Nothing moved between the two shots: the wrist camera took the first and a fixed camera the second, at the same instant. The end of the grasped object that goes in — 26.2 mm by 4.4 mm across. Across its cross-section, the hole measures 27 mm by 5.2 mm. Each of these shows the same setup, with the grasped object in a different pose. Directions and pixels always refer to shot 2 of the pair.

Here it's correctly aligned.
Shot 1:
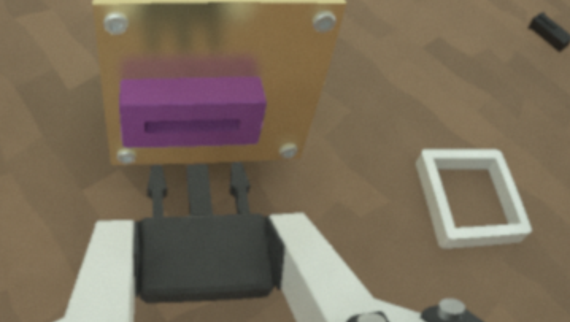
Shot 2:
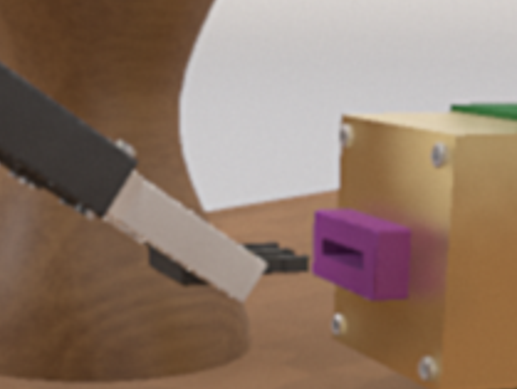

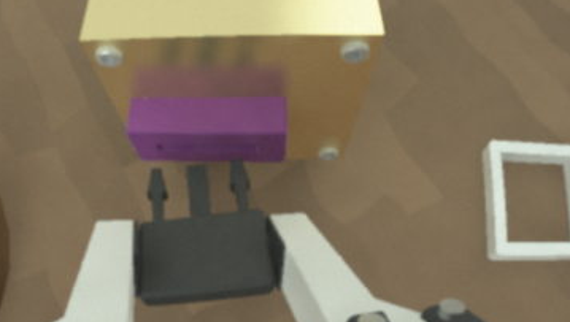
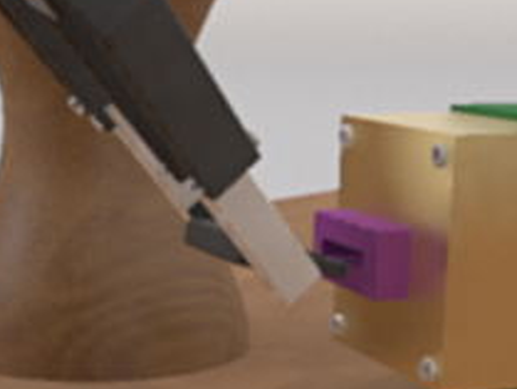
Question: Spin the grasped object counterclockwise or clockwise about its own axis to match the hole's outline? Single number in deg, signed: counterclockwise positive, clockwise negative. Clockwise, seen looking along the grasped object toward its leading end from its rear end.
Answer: +2

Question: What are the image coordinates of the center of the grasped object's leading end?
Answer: (322, 262)

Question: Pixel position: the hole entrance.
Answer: (342, 254)

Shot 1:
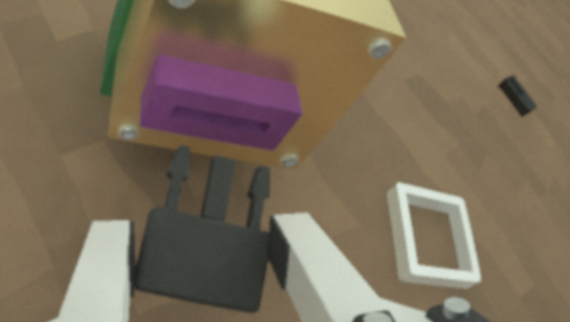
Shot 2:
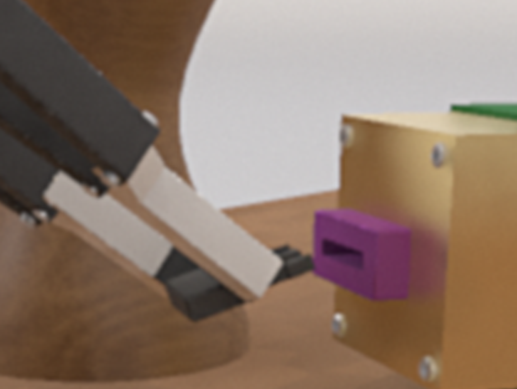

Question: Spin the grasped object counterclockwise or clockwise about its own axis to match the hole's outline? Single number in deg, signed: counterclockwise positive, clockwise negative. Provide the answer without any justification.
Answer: -4

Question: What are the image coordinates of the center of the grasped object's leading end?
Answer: (301, 256)

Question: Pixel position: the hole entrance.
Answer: (342, 254)
